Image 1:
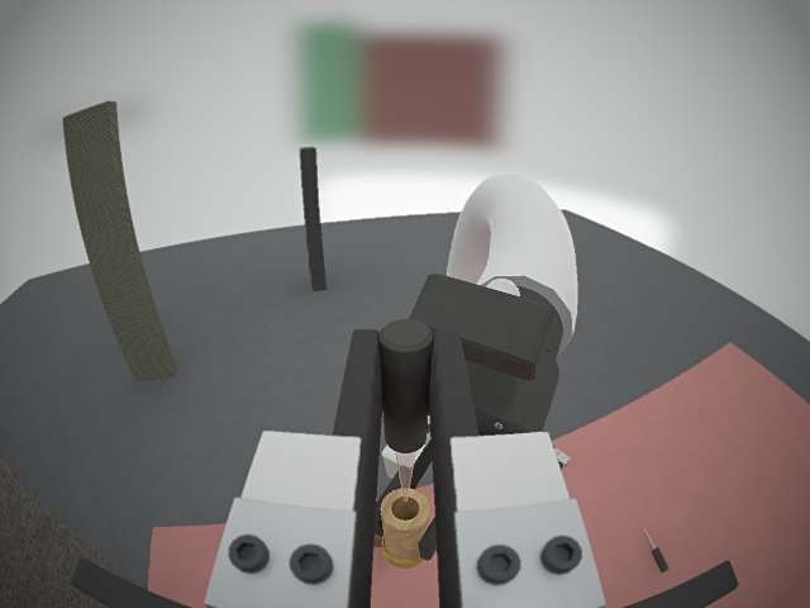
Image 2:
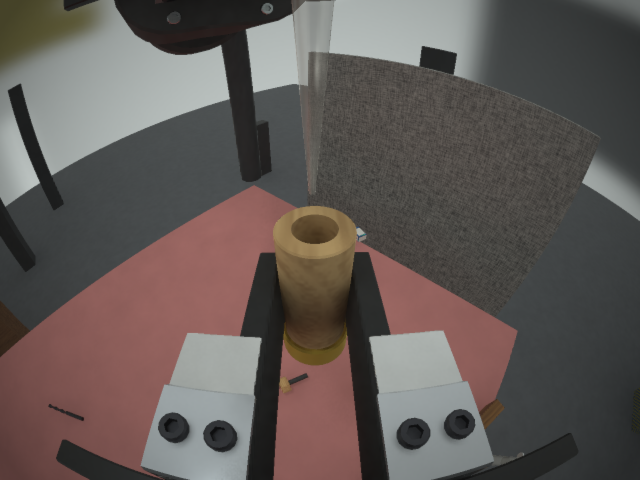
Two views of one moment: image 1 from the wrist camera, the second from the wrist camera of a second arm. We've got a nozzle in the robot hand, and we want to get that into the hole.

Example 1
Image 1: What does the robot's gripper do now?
It's lined up and straight, so slide it straight in.
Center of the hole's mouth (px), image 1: [405, 508]
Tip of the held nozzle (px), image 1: [405, 500]
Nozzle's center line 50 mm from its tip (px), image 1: [405, 412]
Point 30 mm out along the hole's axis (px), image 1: [405, 468]
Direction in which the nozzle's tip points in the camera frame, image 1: [0.00, 0.86, 0.51]
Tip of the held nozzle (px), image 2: [312, 192]
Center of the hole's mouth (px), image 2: [314, 228]
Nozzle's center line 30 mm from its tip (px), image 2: [312, 44]
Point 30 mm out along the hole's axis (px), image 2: [315, 92]
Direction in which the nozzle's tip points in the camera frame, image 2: [-0.01, 0.76, 0.65]
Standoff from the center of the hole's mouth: 9 mm
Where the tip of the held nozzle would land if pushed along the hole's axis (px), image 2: [312, 225]
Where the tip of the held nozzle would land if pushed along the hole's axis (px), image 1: [405, 510]
